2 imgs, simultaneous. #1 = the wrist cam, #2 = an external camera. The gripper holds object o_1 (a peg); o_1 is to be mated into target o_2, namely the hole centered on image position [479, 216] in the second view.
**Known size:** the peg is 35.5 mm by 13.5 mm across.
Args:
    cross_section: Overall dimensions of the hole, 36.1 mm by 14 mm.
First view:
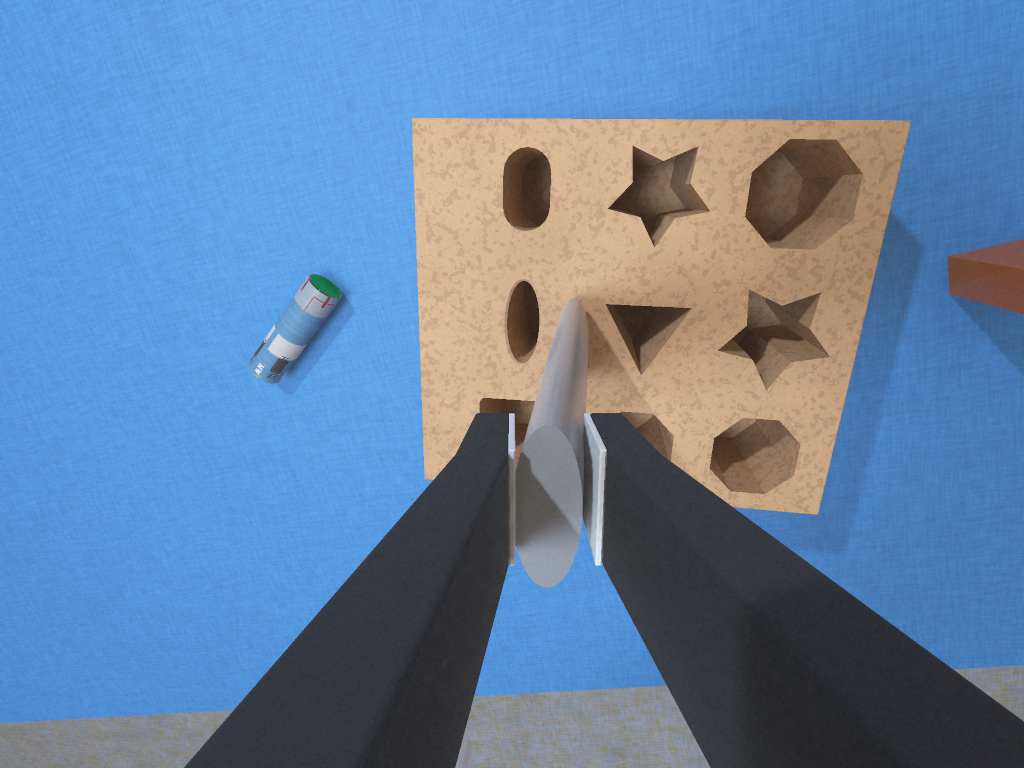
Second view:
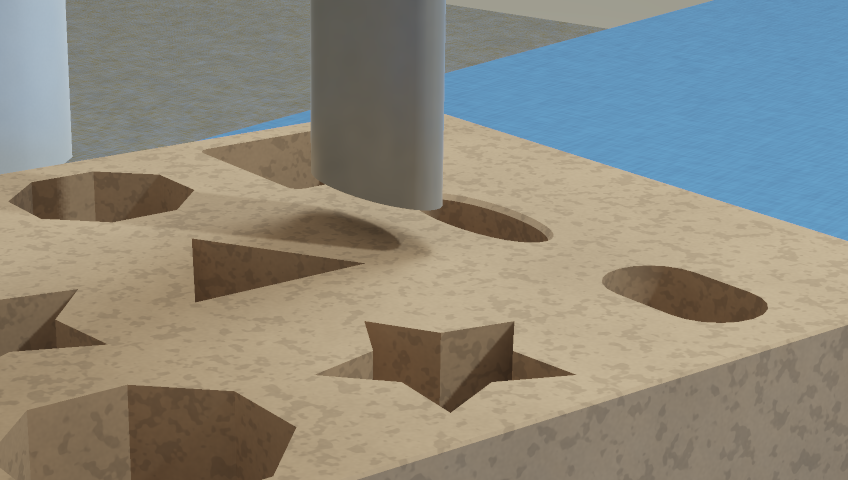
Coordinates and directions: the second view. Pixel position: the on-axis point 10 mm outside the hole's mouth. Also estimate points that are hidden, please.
[480, 166]
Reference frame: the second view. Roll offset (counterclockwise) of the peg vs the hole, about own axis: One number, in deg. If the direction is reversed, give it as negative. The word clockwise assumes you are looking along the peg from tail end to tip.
2
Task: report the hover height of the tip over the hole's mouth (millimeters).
8.4 mm
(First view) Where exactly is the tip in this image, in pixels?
[572, 341]
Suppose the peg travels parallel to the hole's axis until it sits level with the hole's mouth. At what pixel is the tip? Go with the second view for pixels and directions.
[374, 230]
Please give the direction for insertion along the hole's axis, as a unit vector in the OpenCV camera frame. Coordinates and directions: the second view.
[-0.01, 0.95, 0.31]
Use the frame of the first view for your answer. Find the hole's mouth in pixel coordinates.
[522, 323]
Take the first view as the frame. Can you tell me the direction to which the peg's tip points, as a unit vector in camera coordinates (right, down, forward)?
[0.14, -0.32, 0.94]
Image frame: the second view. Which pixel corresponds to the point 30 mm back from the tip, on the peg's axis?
[375, 26]
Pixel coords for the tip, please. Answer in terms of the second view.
[374, 187]
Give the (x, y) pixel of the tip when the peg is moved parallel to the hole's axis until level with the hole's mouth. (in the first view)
[572, 336]
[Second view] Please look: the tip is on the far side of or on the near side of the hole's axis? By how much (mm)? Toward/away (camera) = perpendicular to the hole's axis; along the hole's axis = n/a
Near side, 9.8 mm
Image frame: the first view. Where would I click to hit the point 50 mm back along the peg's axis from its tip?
[566, 379]
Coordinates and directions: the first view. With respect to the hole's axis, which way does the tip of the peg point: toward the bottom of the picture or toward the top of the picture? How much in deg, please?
0°
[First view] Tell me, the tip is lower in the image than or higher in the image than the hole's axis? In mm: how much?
Lower, 5.1 mm
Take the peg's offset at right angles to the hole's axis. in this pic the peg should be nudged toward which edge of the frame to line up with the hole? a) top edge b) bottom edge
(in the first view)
a
